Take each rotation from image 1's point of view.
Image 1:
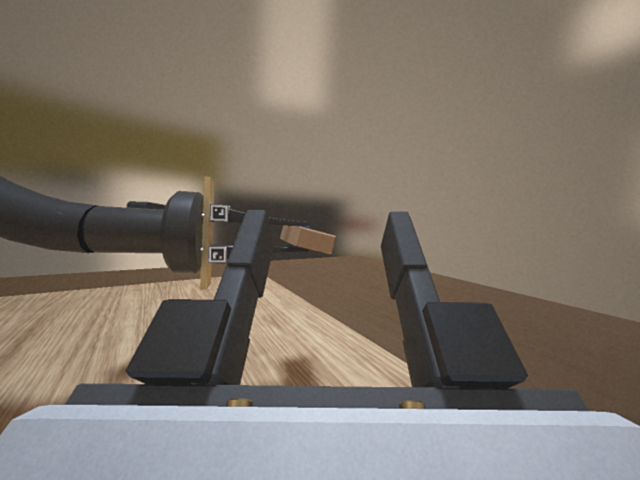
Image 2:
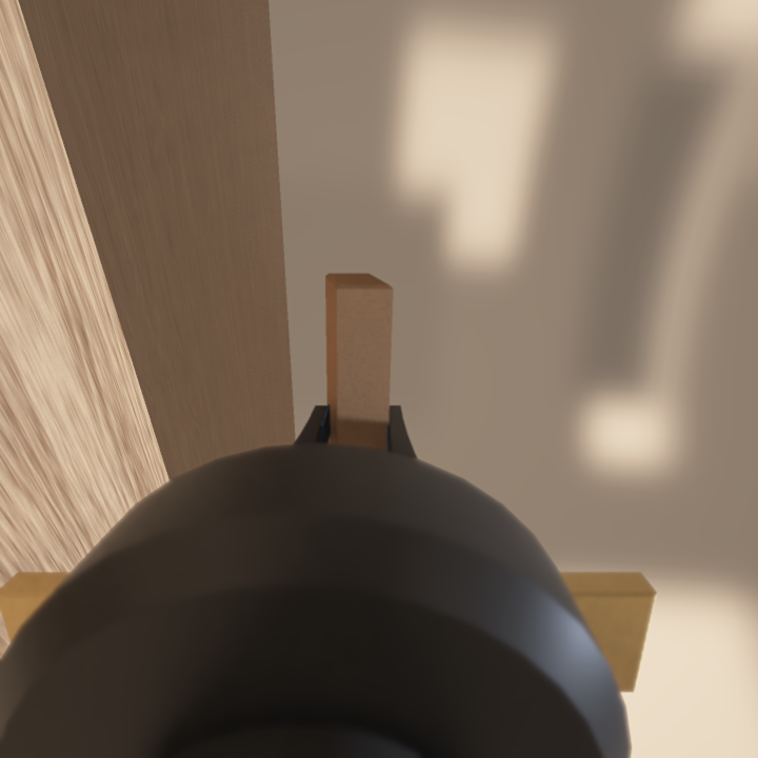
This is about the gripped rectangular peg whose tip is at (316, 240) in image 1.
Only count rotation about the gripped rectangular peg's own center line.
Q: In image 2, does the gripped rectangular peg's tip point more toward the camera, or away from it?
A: away

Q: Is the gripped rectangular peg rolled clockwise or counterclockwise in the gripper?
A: clockwise
